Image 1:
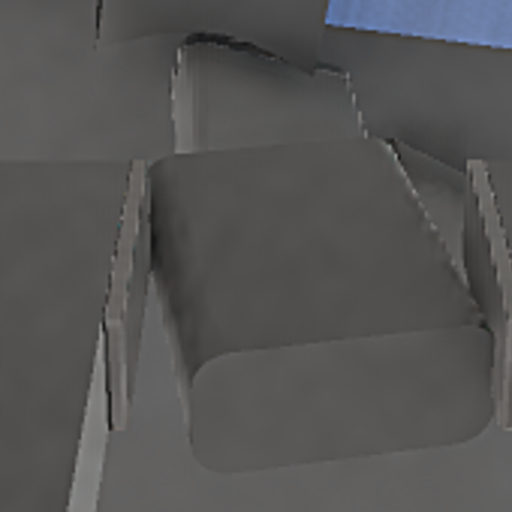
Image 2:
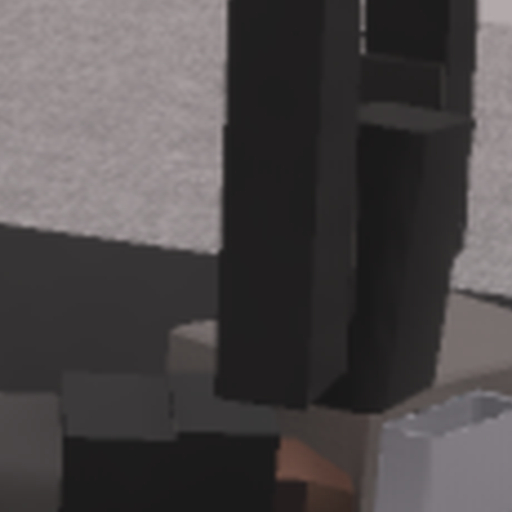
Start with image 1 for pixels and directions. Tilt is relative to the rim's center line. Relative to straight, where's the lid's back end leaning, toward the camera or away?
It's leaning away from the camera.

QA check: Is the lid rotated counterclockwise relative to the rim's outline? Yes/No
Yes

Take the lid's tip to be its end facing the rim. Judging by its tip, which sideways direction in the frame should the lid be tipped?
Right

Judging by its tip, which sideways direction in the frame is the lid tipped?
Left

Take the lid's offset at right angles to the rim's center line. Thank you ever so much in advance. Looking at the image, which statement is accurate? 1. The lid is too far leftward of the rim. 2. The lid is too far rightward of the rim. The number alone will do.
1

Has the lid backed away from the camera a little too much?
No

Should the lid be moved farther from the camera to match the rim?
Yes

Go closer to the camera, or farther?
Farther.
